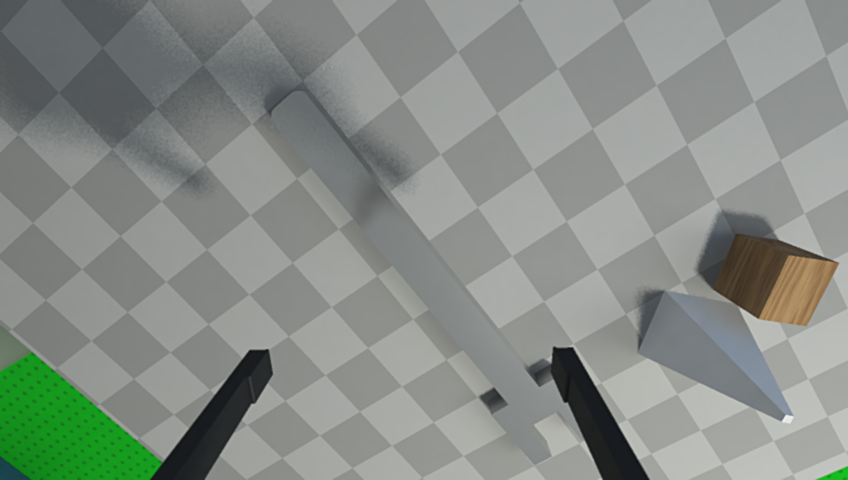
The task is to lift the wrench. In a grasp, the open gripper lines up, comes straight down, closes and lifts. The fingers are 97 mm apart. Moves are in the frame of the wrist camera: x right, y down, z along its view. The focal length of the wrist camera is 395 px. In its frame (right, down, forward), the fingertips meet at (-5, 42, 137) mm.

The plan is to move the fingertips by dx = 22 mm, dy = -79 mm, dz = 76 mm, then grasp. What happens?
A finger hits the wrench on the way in.
